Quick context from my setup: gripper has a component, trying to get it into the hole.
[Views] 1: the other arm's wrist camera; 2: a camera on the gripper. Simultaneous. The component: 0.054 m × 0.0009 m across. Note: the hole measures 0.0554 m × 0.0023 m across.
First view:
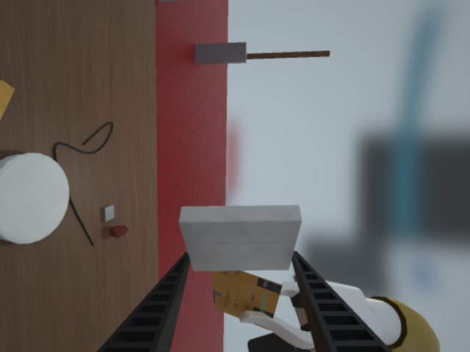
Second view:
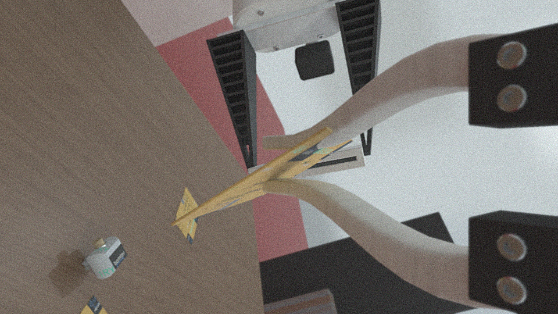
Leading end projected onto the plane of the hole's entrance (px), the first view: (245, 263)
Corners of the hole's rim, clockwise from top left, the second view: (255, 174), (355, 156), (356, 160), (256, 178)
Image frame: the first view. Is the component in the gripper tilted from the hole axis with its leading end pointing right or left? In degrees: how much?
2° right
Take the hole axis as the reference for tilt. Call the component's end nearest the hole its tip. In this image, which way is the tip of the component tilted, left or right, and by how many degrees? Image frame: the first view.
Right, 2 degrees
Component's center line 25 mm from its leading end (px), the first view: (243, 288)
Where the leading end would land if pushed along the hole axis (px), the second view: (309, 166)
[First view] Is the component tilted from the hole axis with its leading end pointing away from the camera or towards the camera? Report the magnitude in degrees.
4° away
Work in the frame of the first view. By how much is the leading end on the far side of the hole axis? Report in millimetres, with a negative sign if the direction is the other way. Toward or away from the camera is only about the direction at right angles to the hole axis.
-0.1
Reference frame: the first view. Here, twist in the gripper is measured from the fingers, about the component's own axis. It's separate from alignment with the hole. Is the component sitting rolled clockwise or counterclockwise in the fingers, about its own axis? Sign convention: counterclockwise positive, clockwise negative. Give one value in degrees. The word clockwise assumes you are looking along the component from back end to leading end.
31
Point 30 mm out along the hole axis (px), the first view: (241, 281)
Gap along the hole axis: 13.2 mm
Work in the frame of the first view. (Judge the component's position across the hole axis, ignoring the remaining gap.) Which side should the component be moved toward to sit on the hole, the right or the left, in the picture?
left
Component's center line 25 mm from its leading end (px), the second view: (294, 170)
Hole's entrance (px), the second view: (304, 167)
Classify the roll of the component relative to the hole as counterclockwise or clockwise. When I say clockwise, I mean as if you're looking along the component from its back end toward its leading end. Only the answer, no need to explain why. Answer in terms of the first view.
Counterclockwise
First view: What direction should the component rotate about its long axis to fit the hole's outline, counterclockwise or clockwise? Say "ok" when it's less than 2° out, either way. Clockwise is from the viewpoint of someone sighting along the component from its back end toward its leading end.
Clockwise
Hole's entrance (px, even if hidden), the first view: (240, 263)
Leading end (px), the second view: (305, 168)
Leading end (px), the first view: (245, 272)
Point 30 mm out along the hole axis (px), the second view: (294, 173)
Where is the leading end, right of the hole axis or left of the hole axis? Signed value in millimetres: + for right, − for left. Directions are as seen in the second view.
2.8
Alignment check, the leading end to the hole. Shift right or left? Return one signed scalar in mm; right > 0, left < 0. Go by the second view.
-2.8
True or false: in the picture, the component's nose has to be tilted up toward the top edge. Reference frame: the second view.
True
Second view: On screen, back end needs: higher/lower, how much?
Lower, 3°
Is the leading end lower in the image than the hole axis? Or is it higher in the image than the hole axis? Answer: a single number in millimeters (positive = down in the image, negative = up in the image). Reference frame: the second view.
-0.7
